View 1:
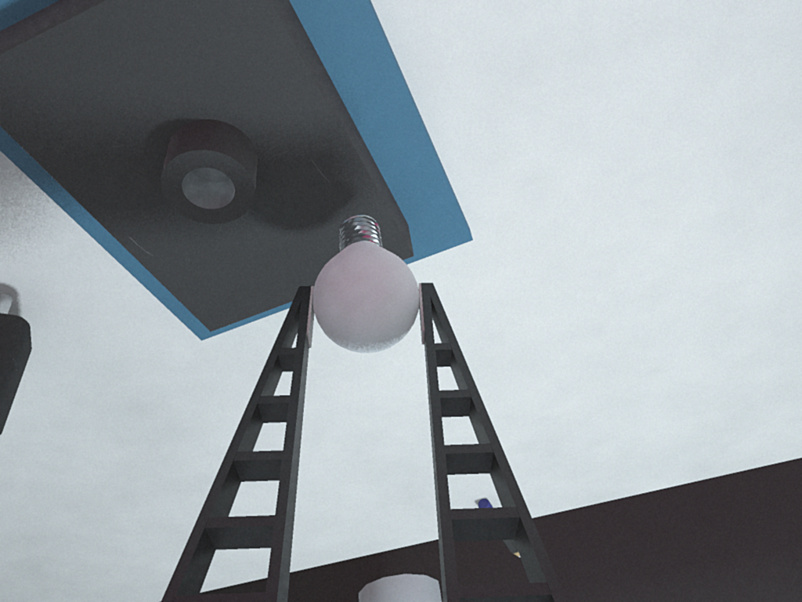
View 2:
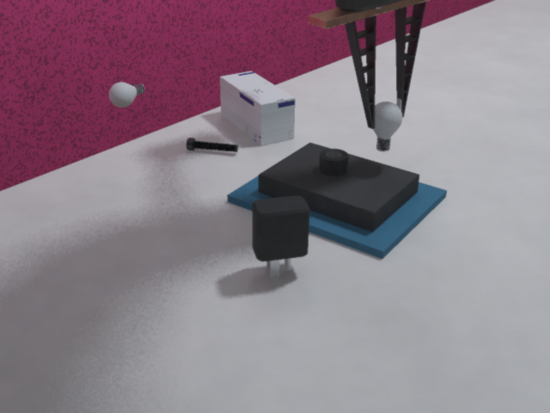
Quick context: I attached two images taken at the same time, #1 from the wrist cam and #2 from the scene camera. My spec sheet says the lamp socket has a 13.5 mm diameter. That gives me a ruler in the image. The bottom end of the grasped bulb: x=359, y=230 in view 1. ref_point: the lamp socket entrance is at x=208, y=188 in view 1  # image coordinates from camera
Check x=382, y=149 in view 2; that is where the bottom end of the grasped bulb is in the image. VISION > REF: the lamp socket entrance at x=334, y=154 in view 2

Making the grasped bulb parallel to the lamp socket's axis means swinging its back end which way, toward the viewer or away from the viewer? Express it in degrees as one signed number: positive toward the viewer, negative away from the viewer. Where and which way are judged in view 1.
-1
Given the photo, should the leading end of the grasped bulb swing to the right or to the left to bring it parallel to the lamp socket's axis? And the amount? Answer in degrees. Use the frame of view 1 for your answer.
0 degrees
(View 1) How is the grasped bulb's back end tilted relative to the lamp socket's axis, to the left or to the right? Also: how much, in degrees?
0 degrees
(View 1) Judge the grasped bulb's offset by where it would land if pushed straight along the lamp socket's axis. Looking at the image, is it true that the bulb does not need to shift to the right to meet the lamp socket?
Yes
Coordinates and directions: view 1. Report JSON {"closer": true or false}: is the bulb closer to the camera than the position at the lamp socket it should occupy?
{"closer": false}
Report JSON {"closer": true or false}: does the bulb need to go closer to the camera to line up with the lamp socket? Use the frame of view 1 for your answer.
{"closer": true}
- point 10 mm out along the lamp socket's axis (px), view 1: x=205, y=212
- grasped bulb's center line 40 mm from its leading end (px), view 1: x=370, y=335
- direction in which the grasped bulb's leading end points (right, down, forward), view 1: [-0.11, -0.72, 0.69]
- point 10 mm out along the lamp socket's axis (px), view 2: x=334, y=143
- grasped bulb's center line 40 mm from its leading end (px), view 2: x=386, y=104
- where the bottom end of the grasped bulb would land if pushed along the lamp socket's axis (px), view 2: x=382, y=151
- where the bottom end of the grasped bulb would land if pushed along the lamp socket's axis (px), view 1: x=358, y=225
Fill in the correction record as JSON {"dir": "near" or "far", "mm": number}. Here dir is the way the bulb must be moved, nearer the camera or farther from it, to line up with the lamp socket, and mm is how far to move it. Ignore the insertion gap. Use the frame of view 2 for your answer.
{"dir": "near", "mm": 13.1}
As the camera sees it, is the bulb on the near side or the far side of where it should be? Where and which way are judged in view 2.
the far side
